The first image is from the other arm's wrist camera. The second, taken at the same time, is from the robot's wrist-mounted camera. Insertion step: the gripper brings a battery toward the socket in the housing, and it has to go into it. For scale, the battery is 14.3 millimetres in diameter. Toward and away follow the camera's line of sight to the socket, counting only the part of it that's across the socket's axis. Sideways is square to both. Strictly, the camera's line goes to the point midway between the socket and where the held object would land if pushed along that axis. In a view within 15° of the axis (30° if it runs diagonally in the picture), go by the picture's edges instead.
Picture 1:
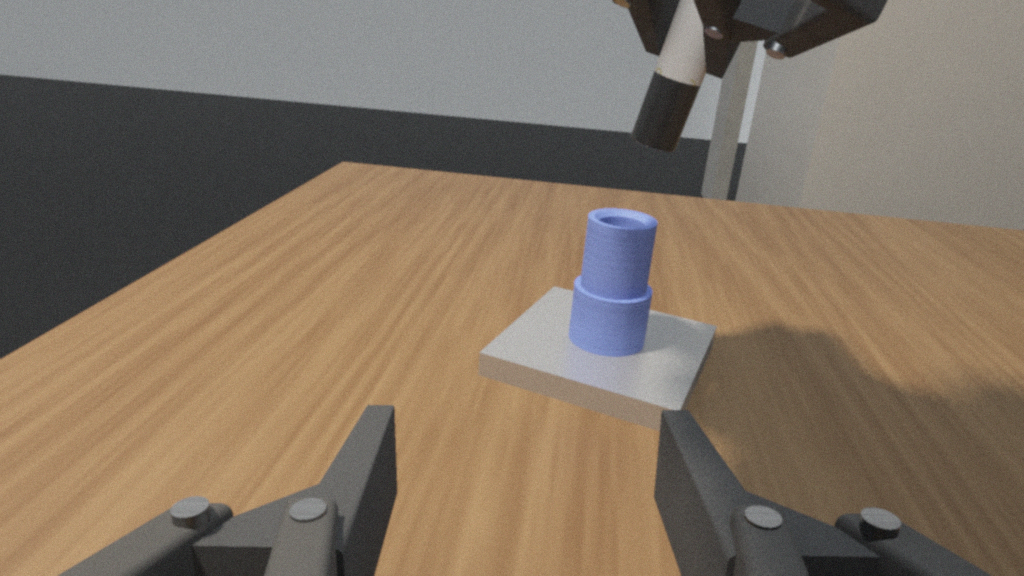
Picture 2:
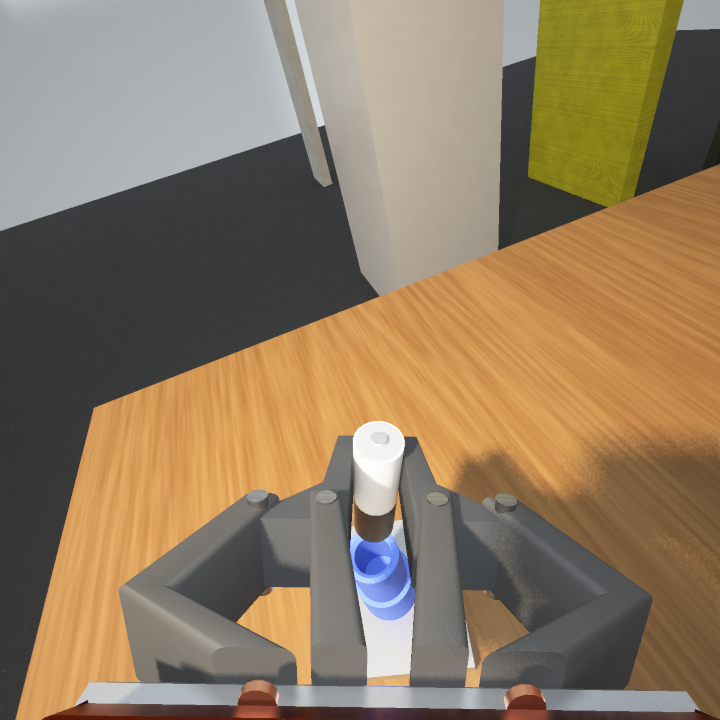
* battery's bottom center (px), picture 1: [652, 143]
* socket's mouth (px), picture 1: [622, 218]
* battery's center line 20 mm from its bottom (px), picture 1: [677, 79]
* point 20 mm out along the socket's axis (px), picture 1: [631, 157]
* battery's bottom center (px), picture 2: [373, 523]
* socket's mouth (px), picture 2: [371, 553]
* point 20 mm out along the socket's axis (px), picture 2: [361, 532]
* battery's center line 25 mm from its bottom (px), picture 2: [375, 487]
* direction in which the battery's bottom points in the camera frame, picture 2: [-0.01, 0.73, 0.68]
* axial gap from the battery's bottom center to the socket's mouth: 0.0252 m
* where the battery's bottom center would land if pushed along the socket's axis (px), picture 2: [385, 550]
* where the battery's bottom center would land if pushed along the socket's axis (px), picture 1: [640, 221]
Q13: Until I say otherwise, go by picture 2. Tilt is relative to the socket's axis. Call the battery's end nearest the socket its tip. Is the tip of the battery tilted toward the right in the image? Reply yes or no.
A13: no
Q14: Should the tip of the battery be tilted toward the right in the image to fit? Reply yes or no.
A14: yes
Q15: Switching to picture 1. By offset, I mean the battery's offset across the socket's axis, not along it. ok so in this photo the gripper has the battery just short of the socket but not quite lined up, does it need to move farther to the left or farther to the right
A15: farther to the left
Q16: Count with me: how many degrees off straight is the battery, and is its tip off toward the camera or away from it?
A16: 3 degrees, away from the camera.
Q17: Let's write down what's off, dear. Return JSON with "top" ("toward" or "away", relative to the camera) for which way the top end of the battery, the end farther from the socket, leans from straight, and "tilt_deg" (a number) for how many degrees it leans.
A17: {"top": "toward", "tilt_deg": 3}
